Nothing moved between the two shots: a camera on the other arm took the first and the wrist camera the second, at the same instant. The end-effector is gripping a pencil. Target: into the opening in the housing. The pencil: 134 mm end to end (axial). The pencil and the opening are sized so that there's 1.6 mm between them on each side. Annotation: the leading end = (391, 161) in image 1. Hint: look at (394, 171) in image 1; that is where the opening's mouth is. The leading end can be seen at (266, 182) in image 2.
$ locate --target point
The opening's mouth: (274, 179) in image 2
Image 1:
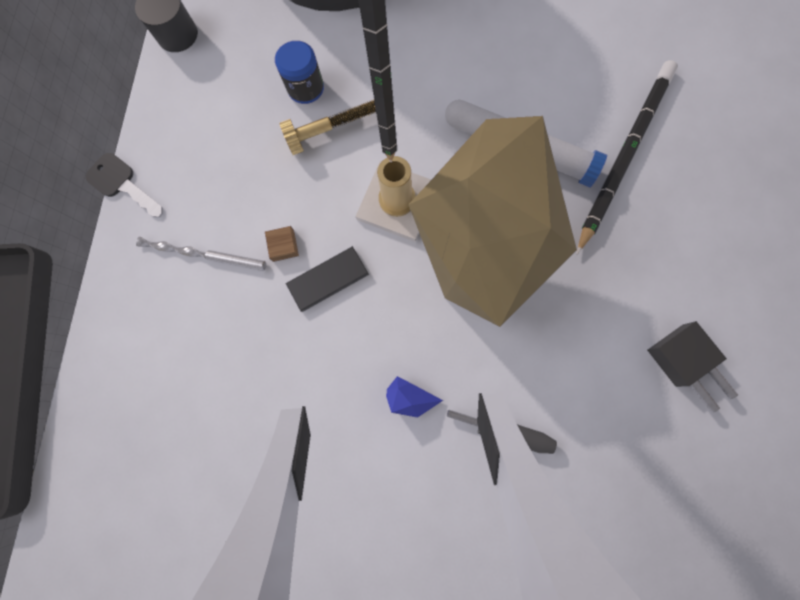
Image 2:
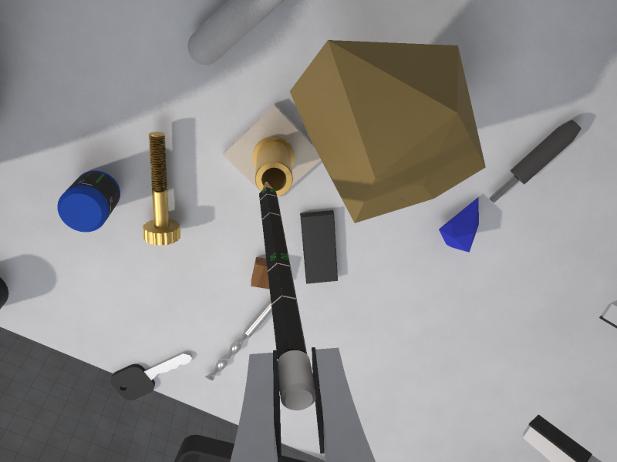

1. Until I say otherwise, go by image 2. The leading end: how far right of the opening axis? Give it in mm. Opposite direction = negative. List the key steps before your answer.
Leading end at (266, 182), opening at (274, 179)
Gap along the axis ≈ 4.3 mm
Pushed straight in, it lands at (266, 179)
Its miss has a component of 7.6 px left
Scale that way ≈ 2.21 px/mm
Offset = 7.6 / 2.21 = 3.4 mm
Final answer: -3.4
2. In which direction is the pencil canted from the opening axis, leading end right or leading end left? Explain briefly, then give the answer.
Leading end at (266, 182)
50 mm back along its center line: (273, 232)
If it were straight, that would be at (265, 230)
The difference has a component of 8.4 px right
At about 2.76 px/mm, that's 8.4 / 2.76 = 3.0 mm
Its rear end leans asin(3.0 / 50) = 3° that way, so its leading end points left
Final answer: Left
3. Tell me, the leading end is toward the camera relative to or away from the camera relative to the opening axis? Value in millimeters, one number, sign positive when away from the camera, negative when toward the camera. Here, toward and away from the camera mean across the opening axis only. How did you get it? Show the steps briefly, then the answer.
Image 2: leading end at (266, 182), opening at (274, 179)
Image 1: leading end at (391, 161), opening at (394, 171)
Let g be the gap along the axis, d the offset away from image 2's camera, and s the offset to the right in image 2
s ≈ -3.4 mm
In image 2 it looks 1.3 mm out along the axis: 0.34 g + 0.94 d + 0.02 s = 1.3
In image 1 it looks 4.9 mm out along the axis: 0.44 g - 0.28 d - 0.85 s = 4.9
Solving: g = 4.5 mm, d = -0.2 mm
Final answer: -0.2
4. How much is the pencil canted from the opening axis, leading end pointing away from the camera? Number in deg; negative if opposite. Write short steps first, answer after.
Leading end at (266, 182)
50 mm back along its center line: (273, 232)
If it were straight, that would be at (265, 230)
The difference has a component of 2.7 px away from the camera
At about 2.49 px/mm, that's 2.7 / 2.49 = 1.1 mm
Its rear end leans asin(1.1 / 50) = 1° that way, so its leading end points toward the camera
Final answer: -1
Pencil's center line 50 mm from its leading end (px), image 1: (384, 107)
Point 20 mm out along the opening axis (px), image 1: (392, 151)
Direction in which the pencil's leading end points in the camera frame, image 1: [0.02, 0.13, 0.99]
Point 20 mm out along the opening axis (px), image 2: (274, 195)
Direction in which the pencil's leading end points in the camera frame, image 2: [-0.12, -0.45, 0.89]
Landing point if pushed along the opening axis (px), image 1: (391, 165)
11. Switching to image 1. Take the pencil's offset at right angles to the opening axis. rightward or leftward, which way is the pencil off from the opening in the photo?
leftward
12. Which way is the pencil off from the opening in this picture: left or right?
left
